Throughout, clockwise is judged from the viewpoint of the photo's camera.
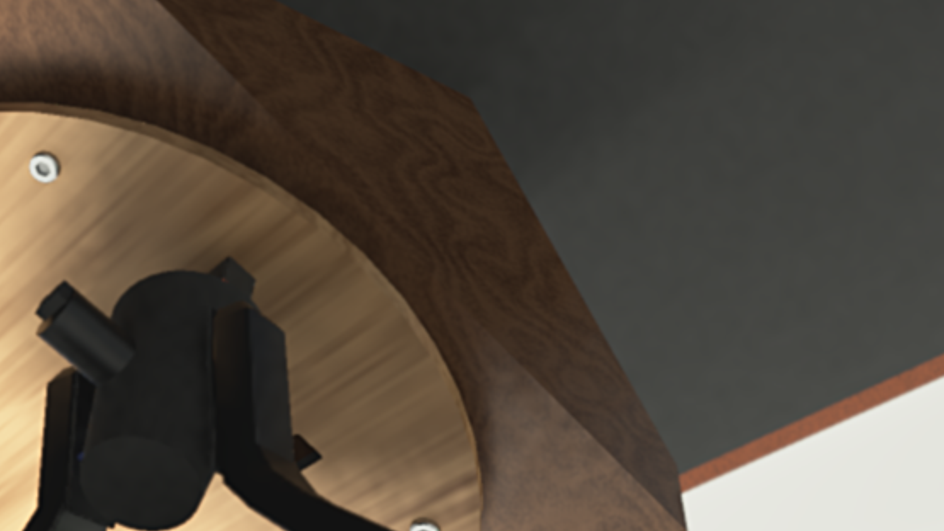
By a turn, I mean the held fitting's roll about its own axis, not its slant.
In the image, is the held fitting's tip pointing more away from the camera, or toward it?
Away
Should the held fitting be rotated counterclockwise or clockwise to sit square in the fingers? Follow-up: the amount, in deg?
Clockwise, 14 degrees
